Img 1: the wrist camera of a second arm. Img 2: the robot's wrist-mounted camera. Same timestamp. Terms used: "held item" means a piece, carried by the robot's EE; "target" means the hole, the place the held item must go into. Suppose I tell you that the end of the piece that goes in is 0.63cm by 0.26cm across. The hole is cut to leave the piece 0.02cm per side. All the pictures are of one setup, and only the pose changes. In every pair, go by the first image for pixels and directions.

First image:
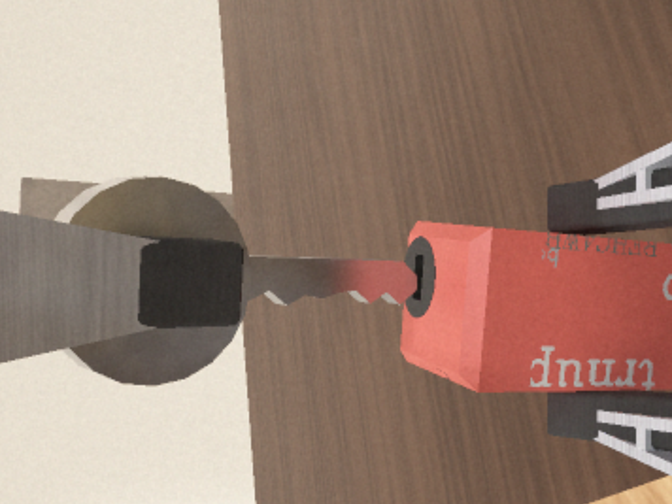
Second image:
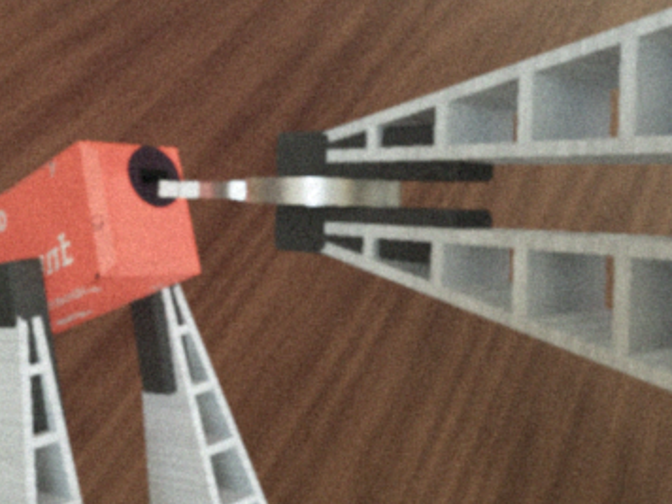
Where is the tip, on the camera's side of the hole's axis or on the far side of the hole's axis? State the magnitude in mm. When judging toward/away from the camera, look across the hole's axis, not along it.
Camera's side, 3.3 mm
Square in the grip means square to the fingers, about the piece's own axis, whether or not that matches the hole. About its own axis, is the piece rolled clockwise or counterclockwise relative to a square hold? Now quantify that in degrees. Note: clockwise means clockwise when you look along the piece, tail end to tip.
0 deg
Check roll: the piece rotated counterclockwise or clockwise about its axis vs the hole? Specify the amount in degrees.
0 deg
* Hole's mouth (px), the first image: x=418, y=277
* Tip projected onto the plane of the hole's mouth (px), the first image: x=427, y=283
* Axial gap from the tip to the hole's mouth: 2.6 mm

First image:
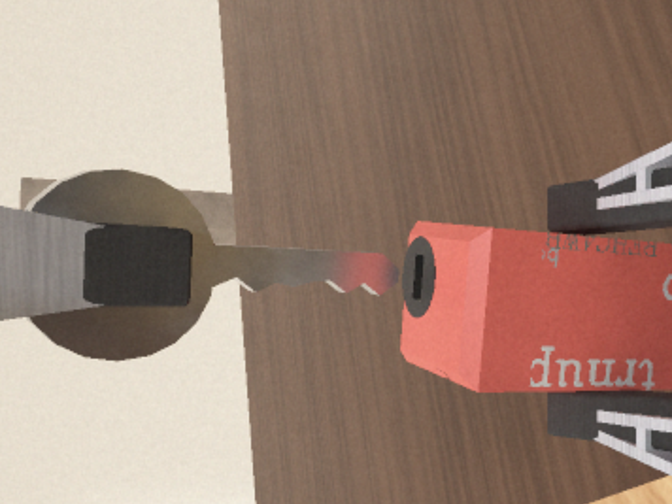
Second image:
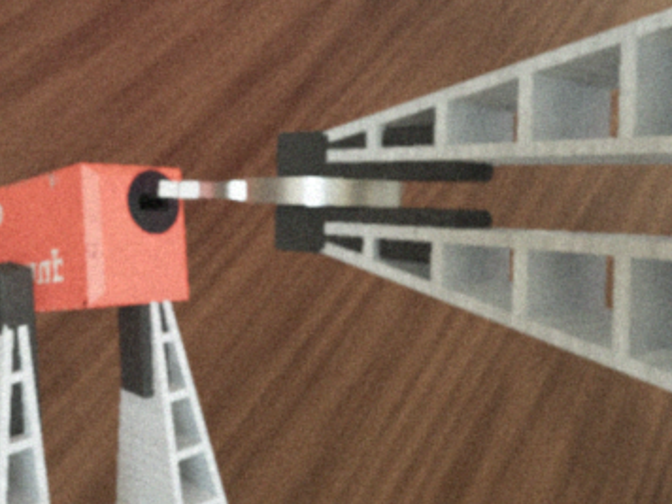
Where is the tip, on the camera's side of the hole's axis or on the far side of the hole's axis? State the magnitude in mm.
Far side, 2.0 mm
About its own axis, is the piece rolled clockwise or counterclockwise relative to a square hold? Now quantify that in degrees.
0 deg
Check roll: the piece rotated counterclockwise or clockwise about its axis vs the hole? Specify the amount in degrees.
0 deg
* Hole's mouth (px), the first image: x=418, y=277
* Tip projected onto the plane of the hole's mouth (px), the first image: x=413, y=276
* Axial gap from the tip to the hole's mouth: 3.1 mm

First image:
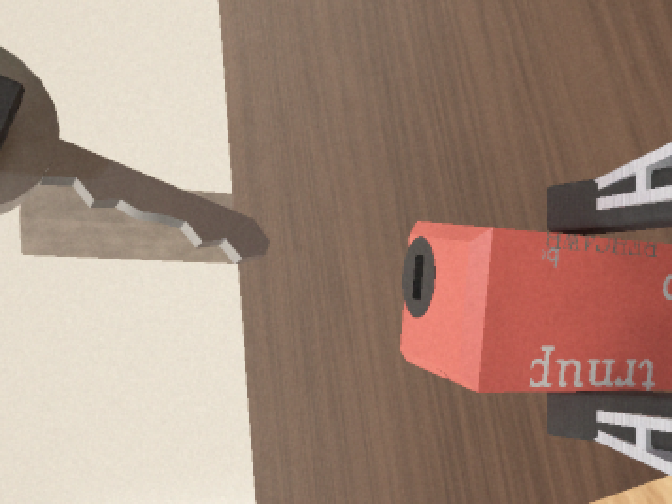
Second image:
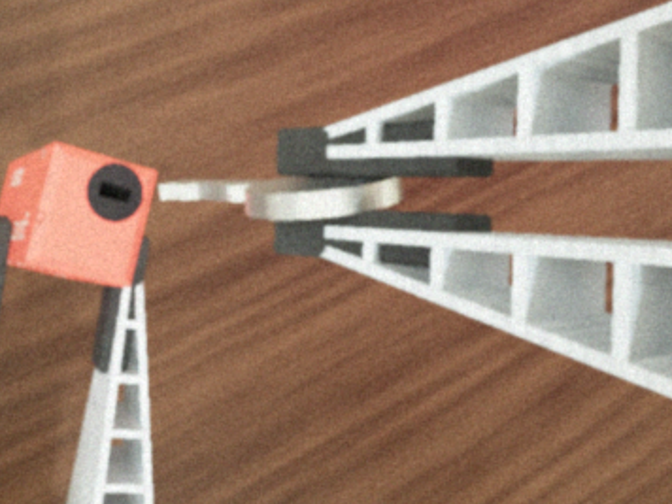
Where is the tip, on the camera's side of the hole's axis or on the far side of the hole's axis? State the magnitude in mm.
Camera's side, 0.2 mm
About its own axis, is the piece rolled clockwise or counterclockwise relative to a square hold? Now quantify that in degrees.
Counterclockwise, 11 deg
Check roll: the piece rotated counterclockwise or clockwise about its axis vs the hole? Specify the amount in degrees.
Counterclockwise, 25 deg
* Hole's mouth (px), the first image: x=418, y=277
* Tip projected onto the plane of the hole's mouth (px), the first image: x=419, y=260
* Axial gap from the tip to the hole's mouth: 23.1 mm

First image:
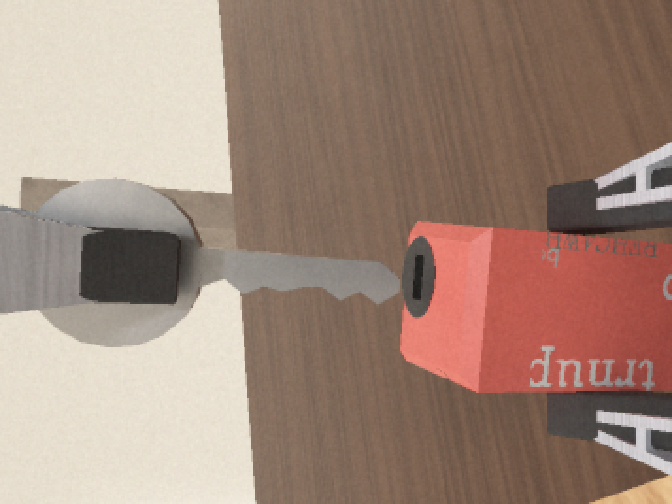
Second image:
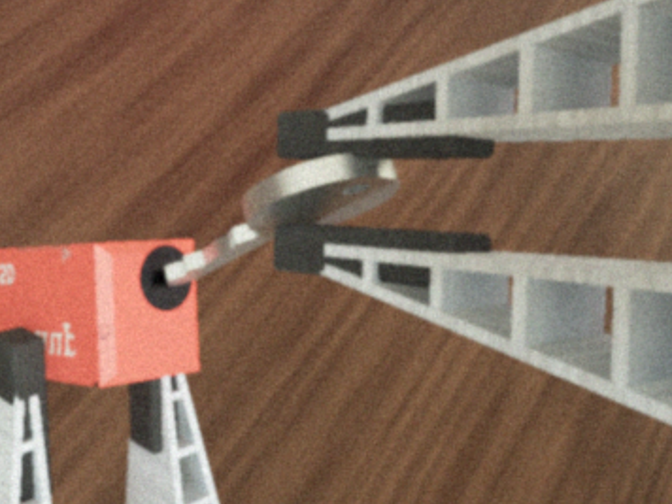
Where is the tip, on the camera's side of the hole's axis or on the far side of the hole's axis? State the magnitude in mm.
Far side, 0.1 mm
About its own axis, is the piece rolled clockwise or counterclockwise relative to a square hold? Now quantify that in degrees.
0 deg
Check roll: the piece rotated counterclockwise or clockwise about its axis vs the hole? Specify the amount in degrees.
Clockwise, 1 deg
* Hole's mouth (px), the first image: x=418, y=277
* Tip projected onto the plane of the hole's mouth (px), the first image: x=417, y=286
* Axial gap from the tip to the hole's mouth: 3.0 mm
